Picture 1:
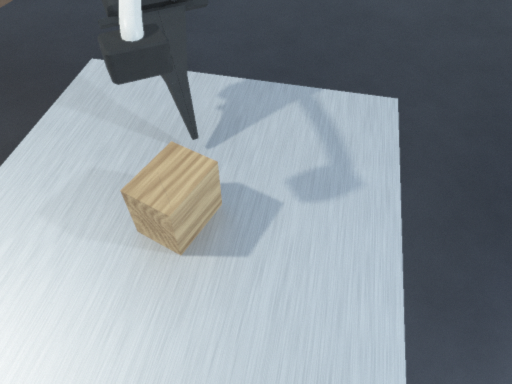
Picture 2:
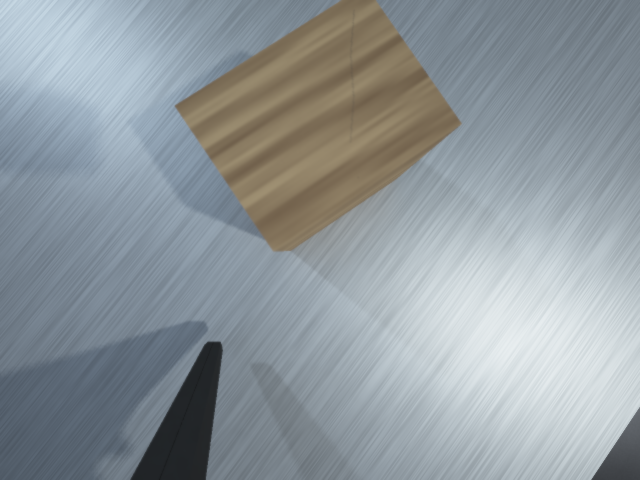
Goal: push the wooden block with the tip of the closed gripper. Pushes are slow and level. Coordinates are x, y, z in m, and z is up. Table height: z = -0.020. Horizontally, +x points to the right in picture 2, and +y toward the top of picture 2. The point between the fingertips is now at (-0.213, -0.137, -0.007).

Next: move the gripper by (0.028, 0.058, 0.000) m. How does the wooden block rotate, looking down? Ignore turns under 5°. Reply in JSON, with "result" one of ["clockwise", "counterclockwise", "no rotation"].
{"result": "no rotation"}

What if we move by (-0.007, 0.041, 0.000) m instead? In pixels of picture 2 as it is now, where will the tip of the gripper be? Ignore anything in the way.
(199, 244)
